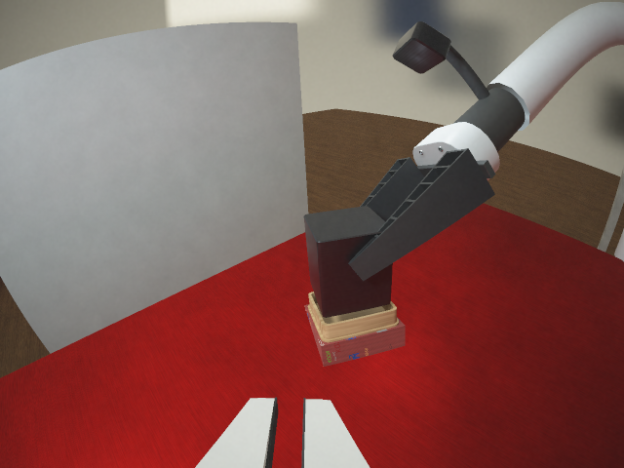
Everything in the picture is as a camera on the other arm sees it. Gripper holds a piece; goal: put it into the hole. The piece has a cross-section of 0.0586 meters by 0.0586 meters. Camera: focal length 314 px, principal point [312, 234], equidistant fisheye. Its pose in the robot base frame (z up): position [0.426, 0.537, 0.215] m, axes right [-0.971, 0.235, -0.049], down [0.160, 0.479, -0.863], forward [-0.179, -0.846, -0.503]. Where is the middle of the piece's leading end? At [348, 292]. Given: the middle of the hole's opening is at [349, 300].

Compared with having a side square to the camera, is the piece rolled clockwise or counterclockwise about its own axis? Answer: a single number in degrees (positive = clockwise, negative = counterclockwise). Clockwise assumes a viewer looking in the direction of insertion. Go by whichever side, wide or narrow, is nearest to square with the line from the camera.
-16
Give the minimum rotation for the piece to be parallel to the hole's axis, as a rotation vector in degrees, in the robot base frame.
[9, -1, 0]
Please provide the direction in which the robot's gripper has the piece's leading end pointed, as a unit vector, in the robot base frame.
[-0.01, 0.11, -0.99]
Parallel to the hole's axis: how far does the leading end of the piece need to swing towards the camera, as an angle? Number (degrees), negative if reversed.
+8
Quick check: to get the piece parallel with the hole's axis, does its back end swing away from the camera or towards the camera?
Away
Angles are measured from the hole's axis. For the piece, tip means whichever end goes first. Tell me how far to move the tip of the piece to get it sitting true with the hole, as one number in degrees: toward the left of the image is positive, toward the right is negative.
-2°
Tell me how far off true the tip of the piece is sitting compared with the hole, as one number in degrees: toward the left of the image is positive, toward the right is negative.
2°
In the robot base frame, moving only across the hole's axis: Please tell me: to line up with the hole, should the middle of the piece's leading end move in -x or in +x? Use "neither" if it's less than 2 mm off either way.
neither
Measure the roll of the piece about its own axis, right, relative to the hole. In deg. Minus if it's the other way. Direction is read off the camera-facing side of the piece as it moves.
-2
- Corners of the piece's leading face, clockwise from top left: [310, 281], [367, 271], [390, 304], [323, 318]
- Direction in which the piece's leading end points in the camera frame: [0.08, 0.91, 0.40]
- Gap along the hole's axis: 0.0081 m
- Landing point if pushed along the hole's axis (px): [348, 300]
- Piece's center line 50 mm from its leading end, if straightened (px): [344, 238]
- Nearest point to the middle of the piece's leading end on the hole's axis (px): [349, 292]
